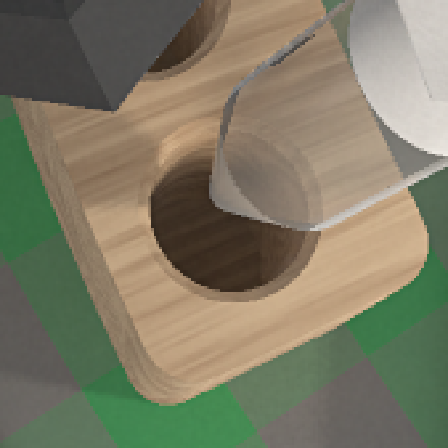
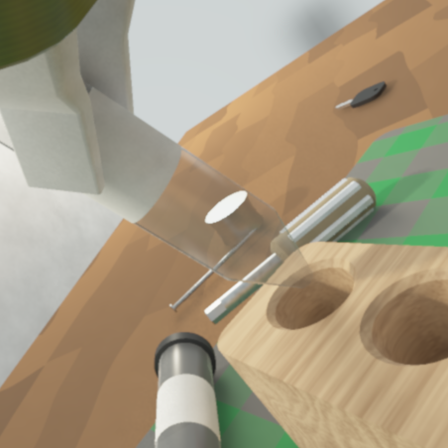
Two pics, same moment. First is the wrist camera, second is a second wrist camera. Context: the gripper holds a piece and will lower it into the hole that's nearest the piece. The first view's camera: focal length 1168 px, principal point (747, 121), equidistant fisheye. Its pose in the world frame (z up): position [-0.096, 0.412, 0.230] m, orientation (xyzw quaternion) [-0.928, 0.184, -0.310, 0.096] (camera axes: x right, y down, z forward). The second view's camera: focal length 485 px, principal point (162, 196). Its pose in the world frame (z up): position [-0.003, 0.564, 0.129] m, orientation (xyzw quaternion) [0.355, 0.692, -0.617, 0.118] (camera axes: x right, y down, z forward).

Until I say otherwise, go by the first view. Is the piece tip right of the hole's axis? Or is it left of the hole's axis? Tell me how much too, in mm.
left, 1.6 mm

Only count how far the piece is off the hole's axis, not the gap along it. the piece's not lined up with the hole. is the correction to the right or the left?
to the right

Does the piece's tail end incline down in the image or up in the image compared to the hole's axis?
up

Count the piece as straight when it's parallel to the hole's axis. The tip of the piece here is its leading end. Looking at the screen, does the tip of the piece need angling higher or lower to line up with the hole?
Higher

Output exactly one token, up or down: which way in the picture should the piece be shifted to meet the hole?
down

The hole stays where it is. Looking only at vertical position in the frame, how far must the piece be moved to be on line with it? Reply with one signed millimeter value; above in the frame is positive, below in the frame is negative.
-0.9 mm

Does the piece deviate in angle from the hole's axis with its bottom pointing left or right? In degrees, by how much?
left, 18°

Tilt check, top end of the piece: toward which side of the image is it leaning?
Right
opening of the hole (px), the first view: (231, 207)
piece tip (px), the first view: (226, 192)
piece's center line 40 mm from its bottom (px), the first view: (368, 100)
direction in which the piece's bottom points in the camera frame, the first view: [-0.77, 0.33, 0.54]
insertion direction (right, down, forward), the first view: [-0.54, 0.29, 0.79]
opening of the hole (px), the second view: (309, 292)
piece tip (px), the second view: (305, 278)
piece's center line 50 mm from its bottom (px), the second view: (166, 190)
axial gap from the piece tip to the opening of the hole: 4.9 mm
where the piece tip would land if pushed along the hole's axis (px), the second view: (314, 290)
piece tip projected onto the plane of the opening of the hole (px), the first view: (222, 199)

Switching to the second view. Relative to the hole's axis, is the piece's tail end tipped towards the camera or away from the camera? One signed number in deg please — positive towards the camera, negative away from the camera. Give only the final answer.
6

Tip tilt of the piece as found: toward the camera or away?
As found, the tip is tilted 6° away from the camera.
